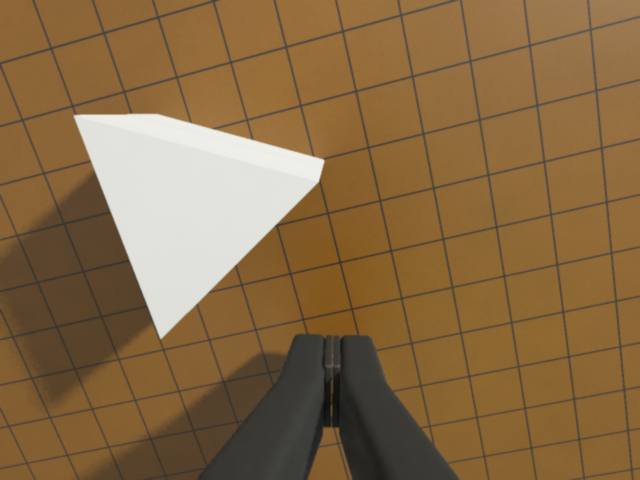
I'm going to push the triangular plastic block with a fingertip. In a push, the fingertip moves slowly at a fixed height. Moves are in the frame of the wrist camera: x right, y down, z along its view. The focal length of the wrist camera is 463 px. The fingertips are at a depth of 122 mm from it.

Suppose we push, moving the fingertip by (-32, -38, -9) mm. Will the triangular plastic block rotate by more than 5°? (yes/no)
yes

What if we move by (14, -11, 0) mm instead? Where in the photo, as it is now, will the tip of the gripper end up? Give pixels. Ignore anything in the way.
(385, 322)

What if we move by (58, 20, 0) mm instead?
(552, 437)

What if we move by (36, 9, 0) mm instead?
(467, 396)
